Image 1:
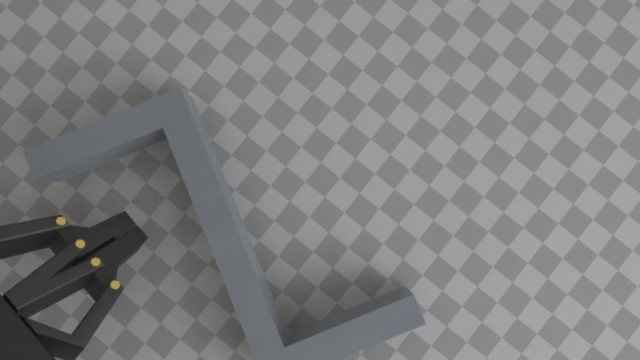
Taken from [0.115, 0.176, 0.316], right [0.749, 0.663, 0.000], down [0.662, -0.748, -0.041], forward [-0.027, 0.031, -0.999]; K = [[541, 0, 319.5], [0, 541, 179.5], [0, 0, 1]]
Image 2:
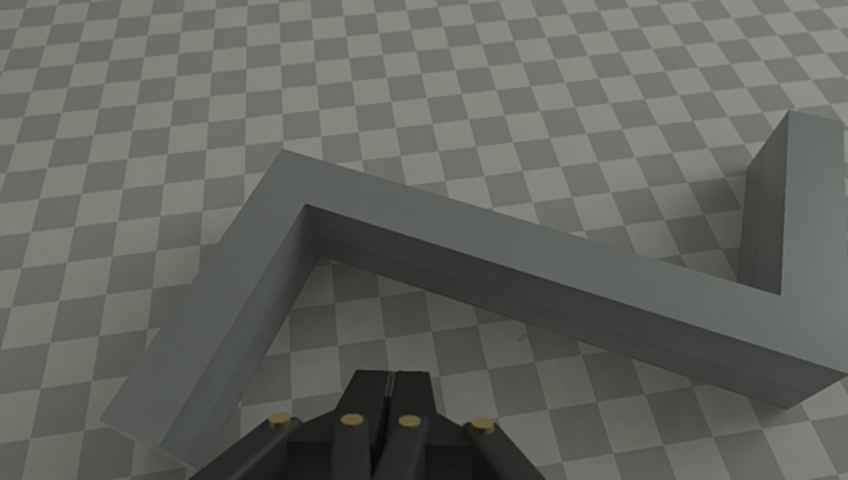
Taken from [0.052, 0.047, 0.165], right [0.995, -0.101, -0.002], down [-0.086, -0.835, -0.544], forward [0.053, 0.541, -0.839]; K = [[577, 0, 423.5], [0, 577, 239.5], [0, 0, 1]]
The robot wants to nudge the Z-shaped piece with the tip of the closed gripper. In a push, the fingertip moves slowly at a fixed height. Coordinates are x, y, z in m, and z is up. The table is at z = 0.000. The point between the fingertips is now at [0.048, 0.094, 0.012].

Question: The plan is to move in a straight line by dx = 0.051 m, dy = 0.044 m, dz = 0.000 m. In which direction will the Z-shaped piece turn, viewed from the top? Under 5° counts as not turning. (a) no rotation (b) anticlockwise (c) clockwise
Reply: a

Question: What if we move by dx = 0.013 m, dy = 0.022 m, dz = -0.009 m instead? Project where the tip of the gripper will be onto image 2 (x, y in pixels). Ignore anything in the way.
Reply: [431, 336]
